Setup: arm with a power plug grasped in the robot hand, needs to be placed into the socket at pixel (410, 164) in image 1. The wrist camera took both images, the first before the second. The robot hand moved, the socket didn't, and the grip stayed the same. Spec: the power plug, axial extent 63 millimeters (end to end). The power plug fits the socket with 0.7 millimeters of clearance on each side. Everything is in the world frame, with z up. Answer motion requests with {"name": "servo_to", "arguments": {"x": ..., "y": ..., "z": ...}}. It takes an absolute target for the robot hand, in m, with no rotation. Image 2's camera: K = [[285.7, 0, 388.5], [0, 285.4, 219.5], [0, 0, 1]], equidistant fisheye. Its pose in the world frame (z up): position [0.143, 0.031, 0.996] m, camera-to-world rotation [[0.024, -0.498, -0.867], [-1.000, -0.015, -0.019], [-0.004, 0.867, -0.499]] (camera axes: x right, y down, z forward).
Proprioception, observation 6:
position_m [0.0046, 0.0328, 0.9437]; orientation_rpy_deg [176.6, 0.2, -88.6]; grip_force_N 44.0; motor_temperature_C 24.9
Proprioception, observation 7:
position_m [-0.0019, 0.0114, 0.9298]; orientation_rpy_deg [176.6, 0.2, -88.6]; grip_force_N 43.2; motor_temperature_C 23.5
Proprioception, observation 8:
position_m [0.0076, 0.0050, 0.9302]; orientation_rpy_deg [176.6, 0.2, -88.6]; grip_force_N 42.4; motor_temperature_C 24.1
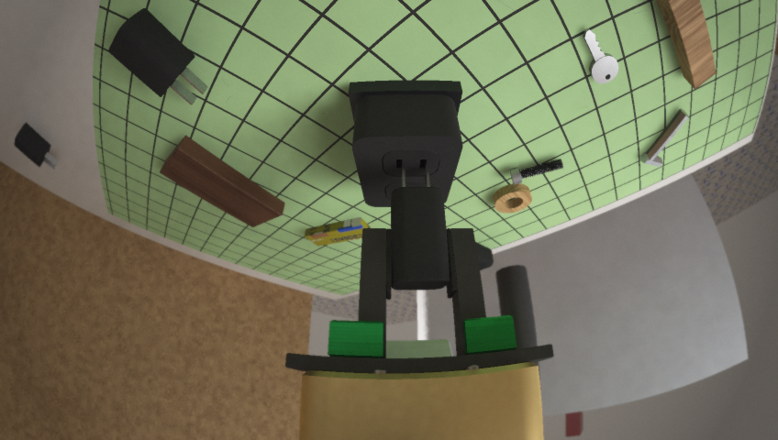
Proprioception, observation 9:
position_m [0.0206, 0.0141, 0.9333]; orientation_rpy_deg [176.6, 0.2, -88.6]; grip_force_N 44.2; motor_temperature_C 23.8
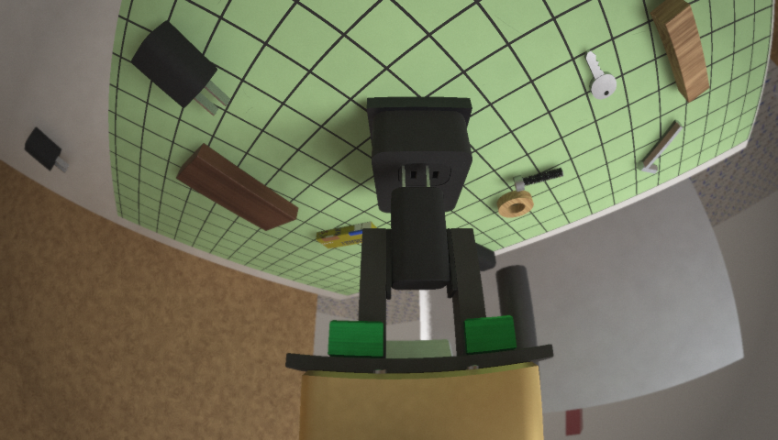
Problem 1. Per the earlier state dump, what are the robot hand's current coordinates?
[0.0206, 0.0141, 0.9333]
